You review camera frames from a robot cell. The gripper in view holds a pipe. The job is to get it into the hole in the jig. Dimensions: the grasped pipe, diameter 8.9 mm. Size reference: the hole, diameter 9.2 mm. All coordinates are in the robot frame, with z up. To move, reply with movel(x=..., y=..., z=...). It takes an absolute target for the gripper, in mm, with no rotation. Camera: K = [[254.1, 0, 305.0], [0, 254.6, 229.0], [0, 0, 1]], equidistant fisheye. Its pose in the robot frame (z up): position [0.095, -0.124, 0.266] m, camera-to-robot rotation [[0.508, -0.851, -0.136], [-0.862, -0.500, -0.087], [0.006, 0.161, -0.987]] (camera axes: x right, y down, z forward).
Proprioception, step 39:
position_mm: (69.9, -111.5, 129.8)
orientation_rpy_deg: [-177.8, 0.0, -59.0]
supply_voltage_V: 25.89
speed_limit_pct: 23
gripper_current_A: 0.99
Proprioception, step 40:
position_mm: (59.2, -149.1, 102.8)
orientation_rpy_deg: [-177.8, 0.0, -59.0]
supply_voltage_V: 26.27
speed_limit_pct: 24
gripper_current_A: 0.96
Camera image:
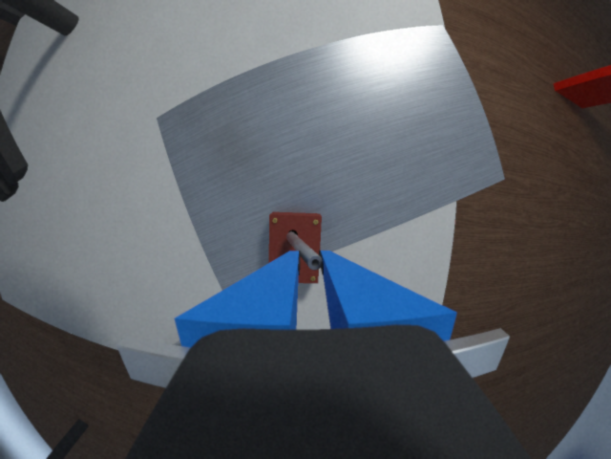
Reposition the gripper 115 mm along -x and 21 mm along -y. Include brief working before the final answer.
Now at (59.2, -149.1, 102.8)
Move by (-115.0, -21.0, 0.0)
x: 59.2 - 115.0 = -55.8
y: -149.1 - 21.0 = -170.1
z: 102.8 + 0.0 = 102.8
Final answer: movel(x=-55.8, y=-170.1, z=102.8)

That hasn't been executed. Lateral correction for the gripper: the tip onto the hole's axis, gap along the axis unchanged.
movel(x=60.6, y=-149.8, z=102.8)

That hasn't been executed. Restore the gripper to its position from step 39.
movel(x=69.9, y=-111.5, z=129.8)
